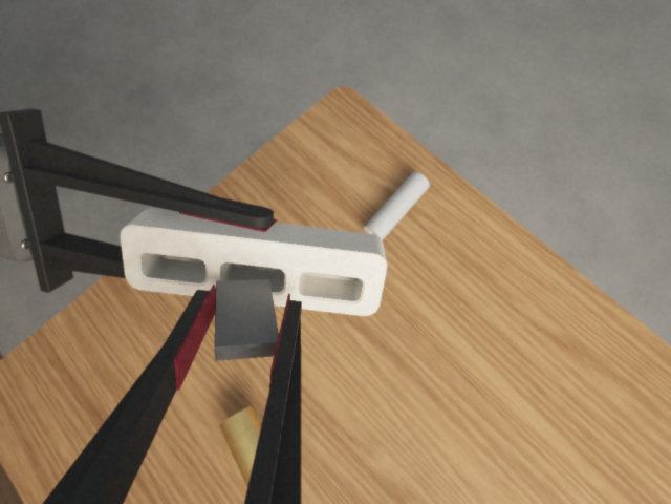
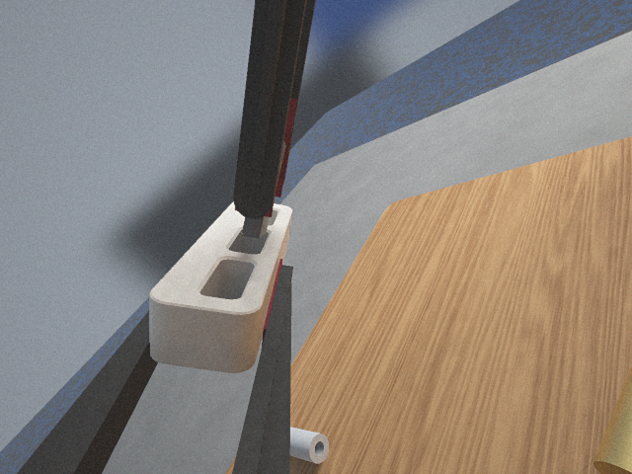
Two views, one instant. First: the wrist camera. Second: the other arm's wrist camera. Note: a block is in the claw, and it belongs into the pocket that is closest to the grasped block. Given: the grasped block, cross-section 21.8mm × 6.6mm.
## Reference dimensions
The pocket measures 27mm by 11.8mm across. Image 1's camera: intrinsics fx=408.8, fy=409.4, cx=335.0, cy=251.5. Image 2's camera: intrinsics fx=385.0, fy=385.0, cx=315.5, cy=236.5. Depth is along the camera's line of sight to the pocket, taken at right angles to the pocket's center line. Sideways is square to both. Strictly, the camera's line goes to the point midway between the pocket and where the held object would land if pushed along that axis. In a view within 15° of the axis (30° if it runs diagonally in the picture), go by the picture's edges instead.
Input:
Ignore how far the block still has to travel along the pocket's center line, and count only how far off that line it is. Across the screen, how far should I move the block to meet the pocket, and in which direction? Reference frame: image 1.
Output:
2.1 mm to the right
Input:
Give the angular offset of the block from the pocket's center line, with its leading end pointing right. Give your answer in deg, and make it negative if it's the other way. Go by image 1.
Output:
-16.1
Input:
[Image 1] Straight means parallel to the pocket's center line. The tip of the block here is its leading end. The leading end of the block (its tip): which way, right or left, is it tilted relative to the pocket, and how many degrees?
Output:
Left, 16.1°
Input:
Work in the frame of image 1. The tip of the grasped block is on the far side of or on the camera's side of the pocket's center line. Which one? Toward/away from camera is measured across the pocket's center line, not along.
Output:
far side
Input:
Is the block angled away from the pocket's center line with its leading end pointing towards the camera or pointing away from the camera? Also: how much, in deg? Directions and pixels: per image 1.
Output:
towards, 0.1°
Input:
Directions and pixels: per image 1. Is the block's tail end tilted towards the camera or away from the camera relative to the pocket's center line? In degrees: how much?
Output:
away, 0.1°
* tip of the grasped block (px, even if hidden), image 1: (243, 285)
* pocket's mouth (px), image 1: (251, 278)
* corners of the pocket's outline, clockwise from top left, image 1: (219, 262), (284, 270), (283, 294), (219, 287)
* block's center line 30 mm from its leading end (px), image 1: (246, 337)
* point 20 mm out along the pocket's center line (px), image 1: (240, 306)
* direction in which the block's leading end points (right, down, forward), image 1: [-0.22, -0.54, 0.81]
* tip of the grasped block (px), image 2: (254, 234)
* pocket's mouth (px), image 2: (250, 238)
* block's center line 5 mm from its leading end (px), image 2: (257, 222)
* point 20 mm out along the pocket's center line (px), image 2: (254, 189)
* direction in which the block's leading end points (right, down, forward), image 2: [-0.23, 0.97, 0.08]
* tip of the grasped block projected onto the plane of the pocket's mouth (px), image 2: (253, 242)
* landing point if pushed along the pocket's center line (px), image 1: (245, 281)
